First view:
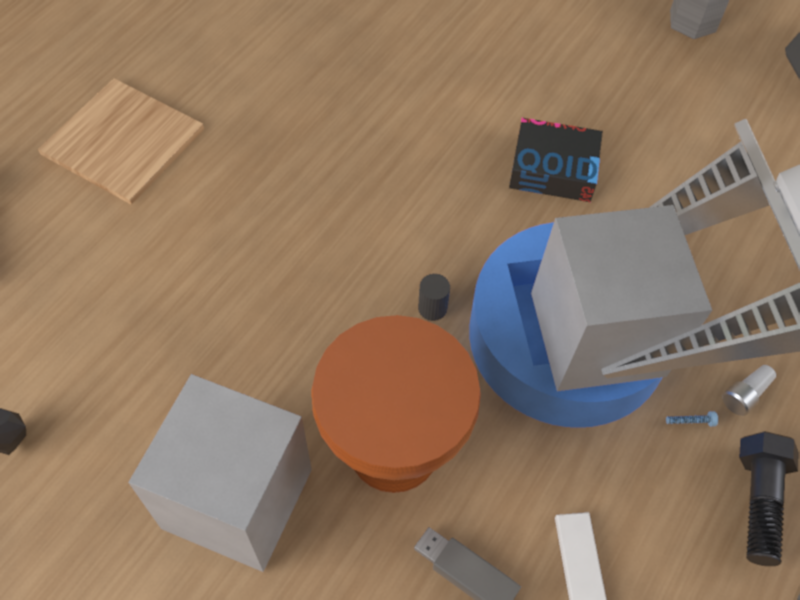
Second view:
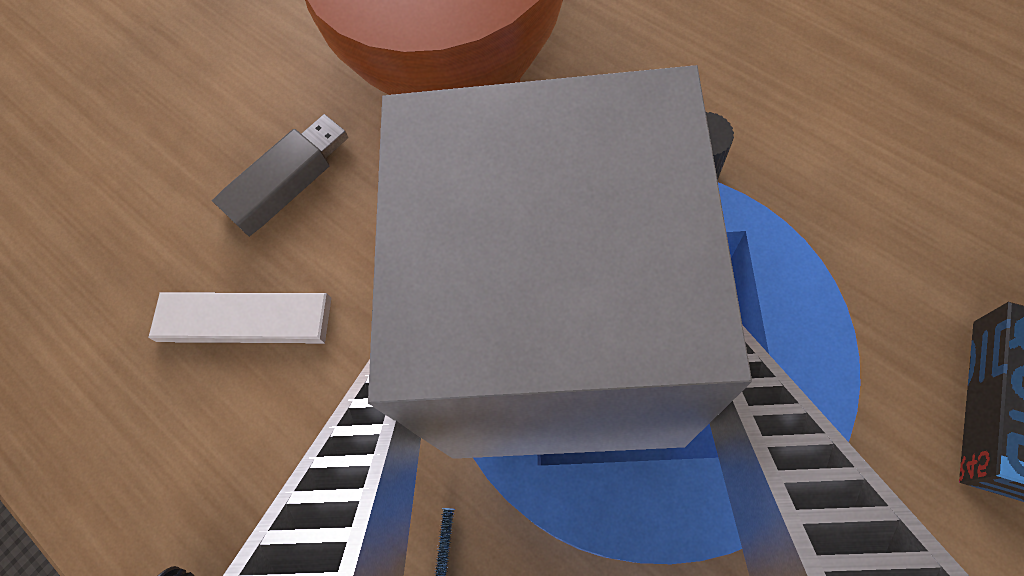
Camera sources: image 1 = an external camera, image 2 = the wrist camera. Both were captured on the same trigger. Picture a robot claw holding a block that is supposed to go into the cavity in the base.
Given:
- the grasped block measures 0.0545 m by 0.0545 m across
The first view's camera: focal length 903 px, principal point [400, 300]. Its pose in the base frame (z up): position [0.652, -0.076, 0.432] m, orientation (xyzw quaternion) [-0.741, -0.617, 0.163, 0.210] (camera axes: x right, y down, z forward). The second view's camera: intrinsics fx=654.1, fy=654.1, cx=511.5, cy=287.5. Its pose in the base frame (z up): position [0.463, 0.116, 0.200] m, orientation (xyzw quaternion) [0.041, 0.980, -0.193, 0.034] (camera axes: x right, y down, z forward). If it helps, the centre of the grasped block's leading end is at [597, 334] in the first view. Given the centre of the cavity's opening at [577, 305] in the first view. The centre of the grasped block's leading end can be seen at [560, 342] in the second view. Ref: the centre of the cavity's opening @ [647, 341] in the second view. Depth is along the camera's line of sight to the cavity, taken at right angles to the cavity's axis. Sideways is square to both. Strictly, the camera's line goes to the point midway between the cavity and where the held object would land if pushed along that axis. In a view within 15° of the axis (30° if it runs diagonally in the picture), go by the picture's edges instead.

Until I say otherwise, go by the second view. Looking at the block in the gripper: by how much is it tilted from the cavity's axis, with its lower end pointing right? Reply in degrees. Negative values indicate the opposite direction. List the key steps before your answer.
Lower end at [560, 342]
50 mm back along its center line: [550, 263]
If it were straight, that would be at [555, 259]
The difference has a component of 4.8 px left
At about 5.52 px/mm, that's 4.8 / 5.52 = 0.9 mm
Its upper end leans asin(0.9 / 50) = 1° that way, so its lower end points right
=> 1

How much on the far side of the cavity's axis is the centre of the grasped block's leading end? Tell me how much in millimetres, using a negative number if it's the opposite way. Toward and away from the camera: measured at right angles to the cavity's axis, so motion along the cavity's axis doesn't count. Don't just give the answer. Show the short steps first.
The second view: lower end at [560, 342], cavity at [647, 341]
The first view: lower end at [597, 334], cavity at [577, 305]
Let g be the gap along the axis, d the offset away from the second view's camera, and s the offset to the right in the second view
s ≈ -22.0 mm
In the second view it looks -7.6 mm out along the axis: 0.32 g + 0.93 d + 0.18 s = -7.6
In the first view it looks -10.0 mm out along the axis: 0.54 g - 0.26 d + 0.8 s = -10.0
Solving: g = 10.5 mm, d = -7.5 mm
=> -7.5

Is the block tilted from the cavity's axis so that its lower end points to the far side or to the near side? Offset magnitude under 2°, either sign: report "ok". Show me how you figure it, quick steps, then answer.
If it were straight, the block would be seen about 17° from end-on
It's seen about 17° from end-on
Its upper end leans 17 - 17 = 0°
=> ok
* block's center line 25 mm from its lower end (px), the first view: [609, 309]
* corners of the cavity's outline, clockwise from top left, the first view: [507, 263], [618, 250], [651, 350], [533, 365]
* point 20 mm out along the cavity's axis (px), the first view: [585, 285]
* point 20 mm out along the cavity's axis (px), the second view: [656, 316]
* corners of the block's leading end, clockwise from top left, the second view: [452, 251], [657, 236], [684, 447], [453, 458]
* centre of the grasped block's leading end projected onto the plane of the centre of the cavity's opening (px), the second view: [560, 354]
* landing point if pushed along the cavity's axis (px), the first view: [593, 344]
